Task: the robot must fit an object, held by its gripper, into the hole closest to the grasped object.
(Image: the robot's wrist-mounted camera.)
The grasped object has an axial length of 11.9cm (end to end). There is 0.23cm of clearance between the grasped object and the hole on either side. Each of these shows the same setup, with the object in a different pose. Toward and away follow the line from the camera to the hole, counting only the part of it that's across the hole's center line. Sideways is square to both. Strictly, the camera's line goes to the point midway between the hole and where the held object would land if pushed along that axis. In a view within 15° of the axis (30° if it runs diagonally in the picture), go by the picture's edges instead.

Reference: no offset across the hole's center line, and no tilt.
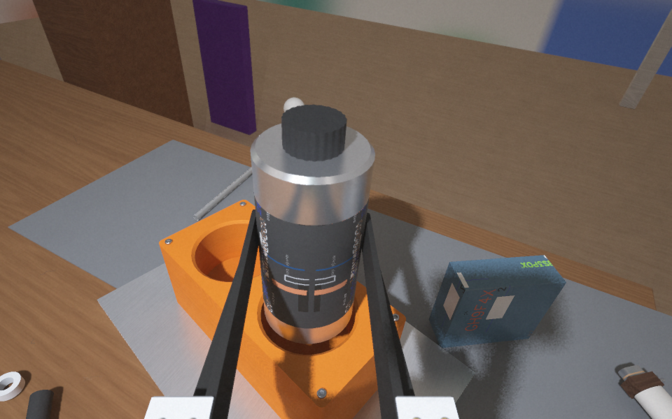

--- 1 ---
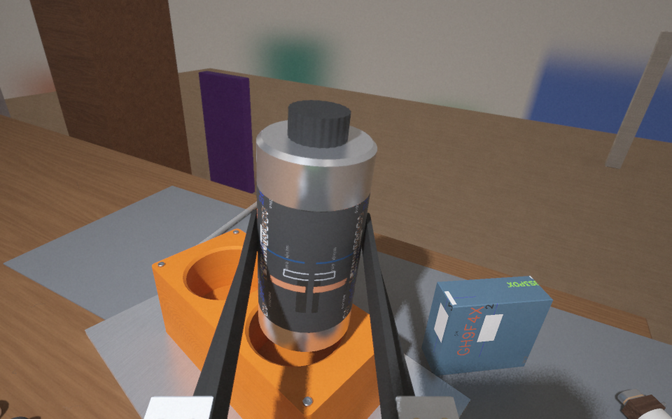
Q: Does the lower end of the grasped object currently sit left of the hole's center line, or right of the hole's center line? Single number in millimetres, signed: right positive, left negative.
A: 4.3
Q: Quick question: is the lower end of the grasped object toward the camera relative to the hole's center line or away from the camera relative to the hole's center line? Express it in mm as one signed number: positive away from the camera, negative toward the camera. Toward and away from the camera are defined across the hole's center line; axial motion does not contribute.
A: -5.2
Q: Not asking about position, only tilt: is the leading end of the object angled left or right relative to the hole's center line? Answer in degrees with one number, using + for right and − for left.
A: -2
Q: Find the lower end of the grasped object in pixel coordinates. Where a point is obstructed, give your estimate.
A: x=304, y=316
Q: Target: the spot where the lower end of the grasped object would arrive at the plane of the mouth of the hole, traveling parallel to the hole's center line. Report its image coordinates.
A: x=304, y=330
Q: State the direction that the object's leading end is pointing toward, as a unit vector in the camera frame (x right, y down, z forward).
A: [-0.09, 0.86, 0.51]
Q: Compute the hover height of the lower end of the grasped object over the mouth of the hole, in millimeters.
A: 11.4

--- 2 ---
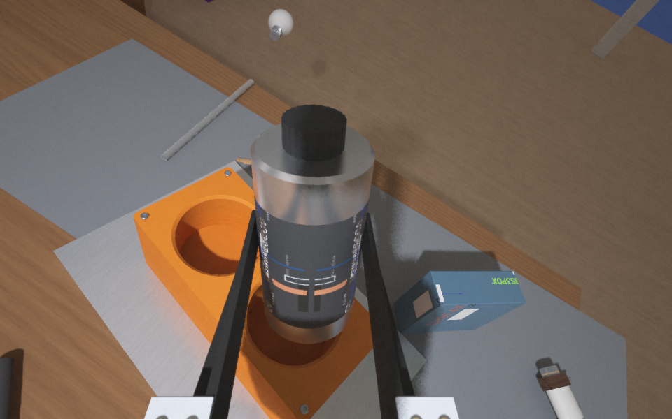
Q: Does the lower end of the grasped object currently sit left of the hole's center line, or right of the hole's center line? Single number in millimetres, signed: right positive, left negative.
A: 4.2
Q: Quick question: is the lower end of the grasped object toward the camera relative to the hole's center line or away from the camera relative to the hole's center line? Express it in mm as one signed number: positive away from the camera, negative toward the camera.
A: 5.7
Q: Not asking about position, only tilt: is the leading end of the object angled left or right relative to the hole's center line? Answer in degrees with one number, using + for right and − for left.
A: 18
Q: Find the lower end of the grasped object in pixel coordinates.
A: x=308, y=306
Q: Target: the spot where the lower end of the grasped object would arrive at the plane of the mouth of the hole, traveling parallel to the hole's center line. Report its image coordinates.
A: x=305, y=311
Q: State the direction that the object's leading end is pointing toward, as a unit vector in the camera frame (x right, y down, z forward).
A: [-0.06, 0.78, 0.62]
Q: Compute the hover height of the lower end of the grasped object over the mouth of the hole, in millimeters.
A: 8.4

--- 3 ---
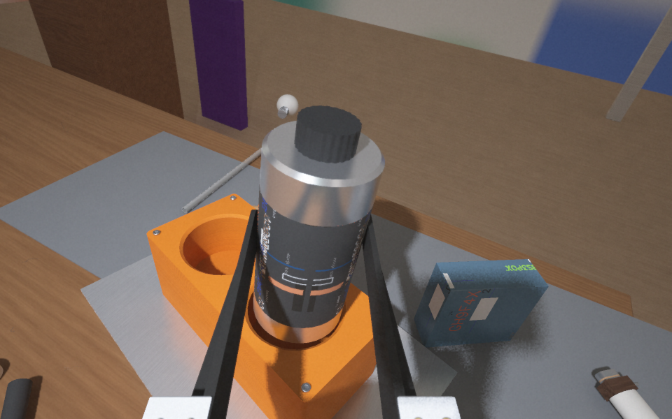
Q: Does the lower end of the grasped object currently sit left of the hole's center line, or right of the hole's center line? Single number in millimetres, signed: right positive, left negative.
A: 1.3
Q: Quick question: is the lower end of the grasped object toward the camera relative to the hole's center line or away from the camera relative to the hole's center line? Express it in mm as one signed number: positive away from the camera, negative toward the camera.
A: -2.2
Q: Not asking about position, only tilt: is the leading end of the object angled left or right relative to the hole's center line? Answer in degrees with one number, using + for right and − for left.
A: -3
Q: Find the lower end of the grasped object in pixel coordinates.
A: x=297, y=305
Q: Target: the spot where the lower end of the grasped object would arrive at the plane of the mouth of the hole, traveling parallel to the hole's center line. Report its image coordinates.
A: x=297, y=307
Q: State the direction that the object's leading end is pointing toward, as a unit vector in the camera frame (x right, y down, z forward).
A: [-0.16, 0.77, 0.61]
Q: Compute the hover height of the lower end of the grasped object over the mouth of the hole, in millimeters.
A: 2.0
